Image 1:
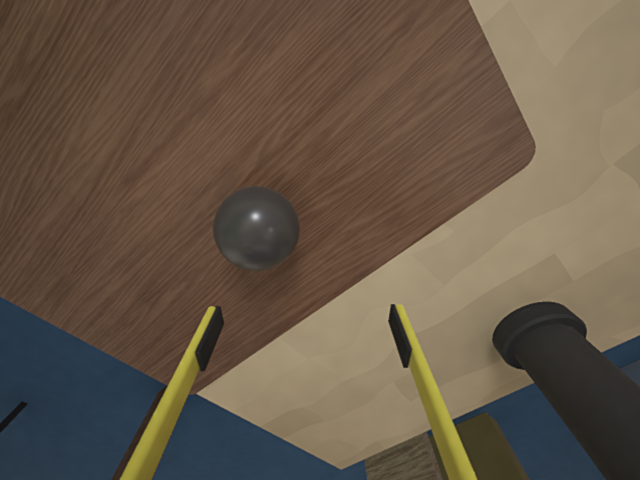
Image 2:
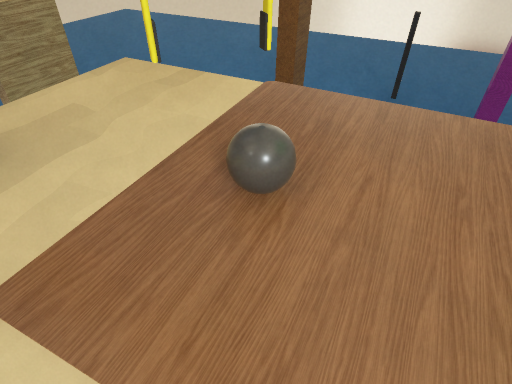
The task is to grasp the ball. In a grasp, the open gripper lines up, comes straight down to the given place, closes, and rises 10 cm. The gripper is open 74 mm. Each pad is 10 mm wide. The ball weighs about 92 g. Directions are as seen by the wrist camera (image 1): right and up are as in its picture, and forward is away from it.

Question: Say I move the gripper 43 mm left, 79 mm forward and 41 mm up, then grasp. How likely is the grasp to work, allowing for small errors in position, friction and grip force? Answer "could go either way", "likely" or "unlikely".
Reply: could go either way

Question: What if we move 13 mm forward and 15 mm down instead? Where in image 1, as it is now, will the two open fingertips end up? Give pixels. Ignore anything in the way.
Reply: [232, 337] and [382, 335]

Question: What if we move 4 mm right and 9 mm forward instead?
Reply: [238, 309] and [392, 307]

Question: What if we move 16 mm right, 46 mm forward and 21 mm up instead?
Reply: [276, 260] and [396, 258]

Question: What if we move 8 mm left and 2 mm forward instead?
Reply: [206, 312] and [369, 310]

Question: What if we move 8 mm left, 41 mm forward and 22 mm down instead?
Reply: [234, 332] and [358, 330]

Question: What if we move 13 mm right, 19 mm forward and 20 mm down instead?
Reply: [262, 342] and [404, 340]

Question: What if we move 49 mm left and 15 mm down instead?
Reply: [113, 348] and [280, 345]
